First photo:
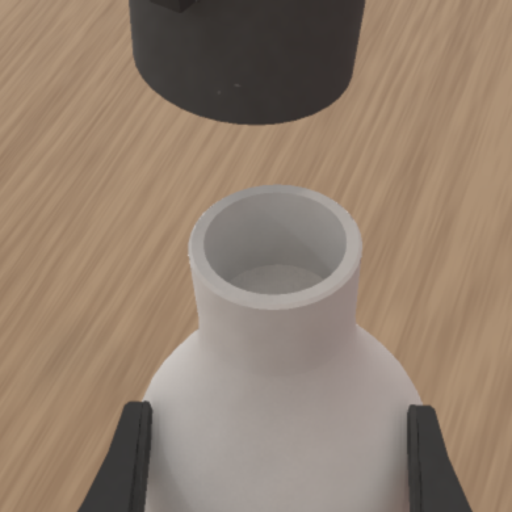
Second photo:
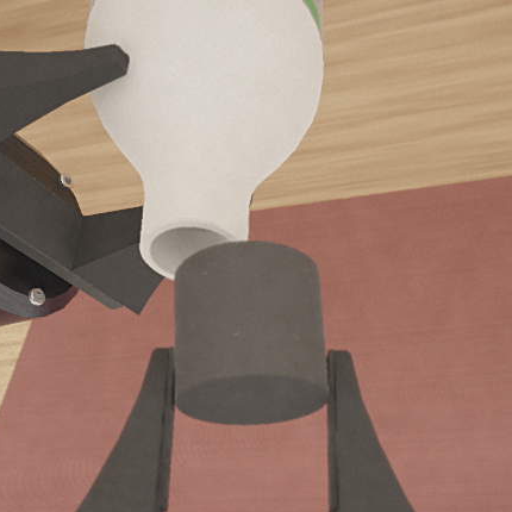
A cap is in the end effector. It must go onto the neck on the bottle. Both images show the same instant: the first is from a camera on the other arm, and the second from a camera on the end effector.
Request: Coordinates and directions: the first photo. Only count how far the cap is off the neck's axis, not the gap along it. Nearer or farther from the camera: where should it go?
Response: nearer
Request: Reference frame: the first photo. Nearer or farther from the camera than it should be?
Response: farther
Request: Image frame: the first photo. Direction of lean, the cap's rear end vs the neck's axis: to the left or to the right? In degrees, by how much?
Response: Right, 6°
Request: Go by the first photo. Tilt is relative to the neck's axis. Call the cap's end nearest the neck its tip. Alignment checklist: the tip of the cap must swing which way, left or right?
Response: right
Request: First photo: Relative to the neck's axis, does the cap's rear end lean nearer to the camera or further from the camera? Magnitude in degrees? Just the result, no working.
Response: 0°
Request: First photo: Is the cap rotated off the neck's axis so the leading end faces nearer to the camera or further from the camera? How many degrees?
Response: 0°
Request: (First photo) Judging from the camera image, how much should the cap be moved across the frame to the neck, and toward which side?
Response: 3 mm toward the right
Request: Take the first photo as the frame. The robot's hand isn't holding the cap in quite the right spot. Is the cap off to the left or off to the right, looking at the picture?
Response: It's off to the left.
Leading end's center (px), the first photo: (244, 57)
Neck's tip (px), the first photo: (275, 241)
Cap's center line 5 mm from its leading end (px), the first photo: (246, 15)
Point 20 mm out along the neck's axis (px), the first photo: (270, 94)
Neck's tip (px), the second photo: (193, 254)
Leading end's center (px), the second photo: (247, 279)
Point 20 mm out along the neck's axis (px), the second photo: (188, 338)
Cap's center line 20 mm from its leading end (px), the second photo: (251, 380)
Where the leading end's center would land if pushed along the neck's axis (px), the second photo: (249, 217)
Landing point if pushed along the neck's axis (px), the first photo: (250, 156)
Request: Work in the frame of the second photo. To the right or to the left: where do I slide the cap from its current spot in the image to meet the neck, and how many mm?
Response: To the left, 11 mm
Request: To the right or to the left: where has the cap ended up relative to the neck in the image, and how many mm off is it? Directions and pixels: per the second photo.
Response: To the right, 11 mm
